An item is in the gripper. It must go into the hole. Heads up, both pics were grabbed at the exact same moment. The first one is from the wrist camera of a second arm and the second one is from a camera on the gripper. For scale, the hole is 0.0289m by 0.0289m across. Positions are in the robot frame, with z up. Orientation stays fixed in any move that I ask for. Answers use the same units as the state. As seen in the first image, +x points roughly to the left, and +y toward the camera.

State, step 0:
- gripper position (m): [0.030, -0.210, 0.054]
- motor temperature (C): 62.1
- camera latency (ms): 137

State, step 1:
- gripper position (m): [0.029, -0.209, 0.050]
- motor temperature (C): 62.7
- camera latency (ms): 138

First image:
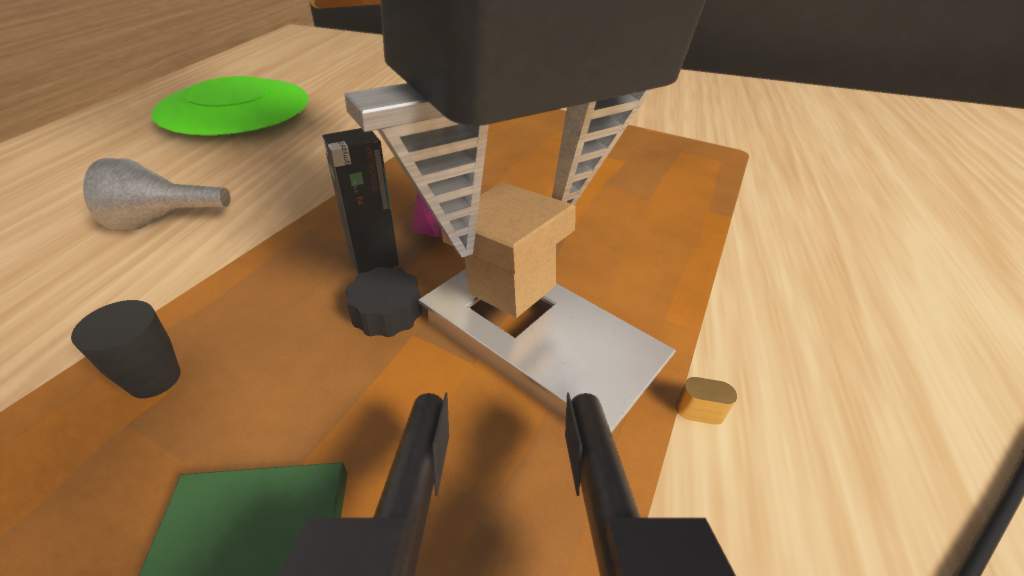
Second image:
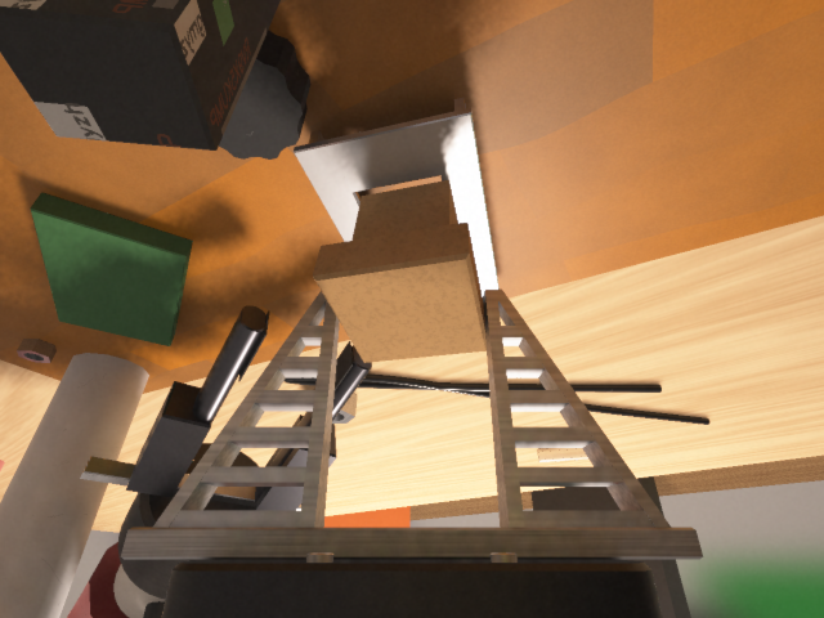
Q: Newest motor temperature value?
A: 62.7 C

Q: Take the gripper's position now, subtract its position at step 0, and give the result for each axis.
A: [-0.001, 0.001, -0.004]
